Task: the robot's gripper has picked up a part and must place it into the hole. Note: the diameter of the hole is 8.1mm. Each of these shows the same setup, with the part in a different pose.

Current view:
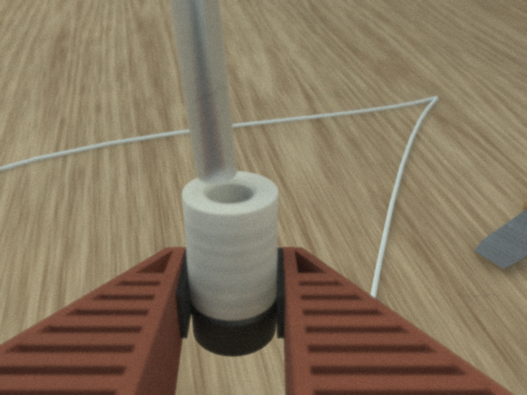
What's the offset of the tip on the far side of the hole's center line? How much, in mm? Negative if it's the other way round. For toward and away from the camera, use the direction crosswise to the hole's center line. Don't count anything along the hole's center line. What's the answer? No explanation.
1.4
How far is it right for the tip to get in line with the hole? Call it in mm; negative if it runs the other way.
2.2
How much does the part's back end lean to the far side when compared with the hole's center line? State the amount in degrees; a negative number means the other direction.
-7

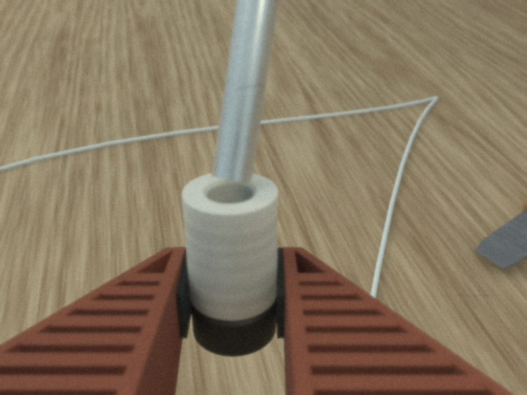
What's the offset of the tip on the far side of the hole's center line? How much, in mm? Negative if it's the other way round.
1.7
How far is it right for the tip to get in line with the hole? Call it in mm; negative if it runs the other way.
-0.3
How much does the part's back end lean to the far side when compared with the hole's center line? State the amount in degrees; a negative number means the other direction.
22

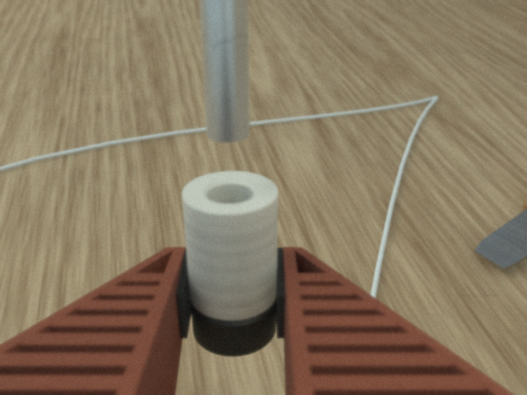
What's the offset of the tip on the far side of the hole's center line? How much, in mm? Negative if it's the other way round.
0.0
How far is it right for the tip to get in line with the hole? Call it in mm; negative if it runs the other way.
0.0
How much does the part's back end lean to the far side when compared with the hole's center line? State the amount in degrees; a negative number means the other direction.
0

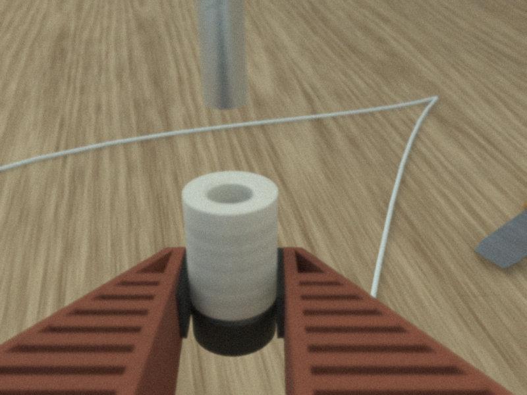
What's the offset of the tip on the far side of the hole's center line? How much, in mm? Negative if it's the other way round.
-0.1
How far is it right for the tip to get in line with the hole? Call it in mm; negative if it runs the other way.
0.2
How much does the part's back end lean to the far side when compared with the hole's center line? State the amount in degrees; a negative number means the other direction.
-4
